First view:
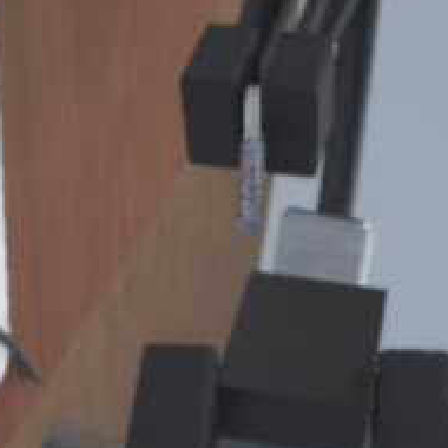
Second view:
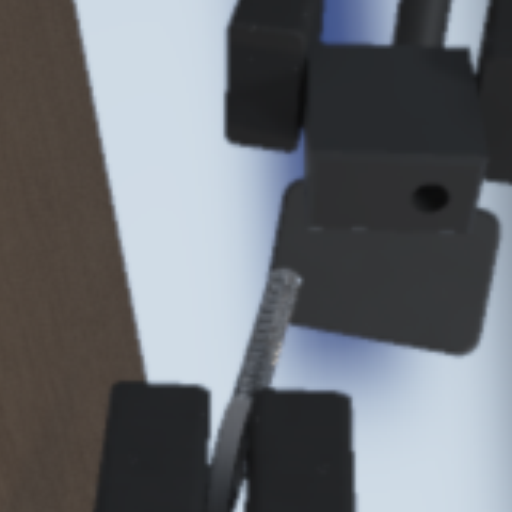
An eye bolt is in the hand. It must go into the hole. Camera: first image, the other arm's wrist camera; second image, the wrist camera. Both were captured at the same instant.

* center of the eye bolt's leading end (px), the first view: (249, 227)
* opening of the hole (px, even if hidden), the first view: (346, 308)
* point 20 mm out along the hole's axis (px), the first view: (363, 225)
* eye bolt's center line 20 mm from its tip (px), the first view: (252, 151)
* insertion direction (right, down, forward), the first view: [-0.18, 0.70, -0.69]
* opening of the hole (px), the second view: (430, 198)
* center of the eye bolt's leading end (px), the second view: (284, 279)
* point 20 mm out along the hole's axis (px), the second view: (443, 316)
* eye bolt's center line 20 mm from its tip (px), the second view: (247, 402)
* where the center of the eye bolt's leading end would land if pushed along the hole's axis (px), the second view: (285, 233)
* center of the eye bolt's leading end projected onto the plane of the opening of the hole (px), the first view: (237, 262)
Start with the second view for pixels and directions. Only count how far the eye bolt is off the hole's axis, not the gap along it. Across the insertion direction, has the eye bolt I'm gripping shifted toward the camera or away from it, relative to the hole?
It has shifted away from the camera.
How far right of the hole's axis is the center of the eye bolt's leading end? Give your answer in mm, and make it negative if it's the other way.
-18.1
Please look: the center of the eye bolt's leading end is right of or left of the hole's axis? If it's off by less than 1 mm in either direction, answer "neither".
left
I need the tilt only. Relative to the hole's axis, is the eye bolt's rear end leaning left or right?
left
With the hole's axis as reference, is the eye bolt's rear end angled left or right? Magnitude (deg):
11.1 deg left
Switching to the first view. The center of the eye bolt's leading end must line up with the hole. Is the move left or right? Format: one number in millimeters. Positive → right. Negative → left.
18.3
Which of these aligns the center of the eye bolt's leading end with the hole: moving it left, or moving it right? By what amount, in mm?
18.3 mm right
